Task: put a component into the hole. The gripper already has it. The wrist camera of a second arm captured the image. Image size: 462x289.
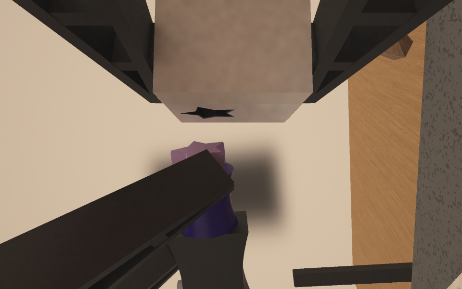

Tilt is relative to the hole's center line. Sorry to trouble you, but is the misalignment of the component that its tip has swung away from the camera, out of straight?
No
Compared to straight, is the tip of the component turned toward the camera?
Yes
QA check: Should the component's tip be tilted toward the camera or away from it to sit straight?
The tip should be tilted 24° away from the camera.
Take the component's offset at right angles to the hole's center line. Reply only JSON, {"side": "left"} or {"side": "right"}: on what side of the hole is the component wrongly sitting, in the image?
{"side": "left"}
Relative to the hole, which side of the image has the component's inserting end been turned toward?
Left
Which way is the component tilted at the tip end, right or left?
Left
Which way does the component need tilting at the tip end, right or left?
Right
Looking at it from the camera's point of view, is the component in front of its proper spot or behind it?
front
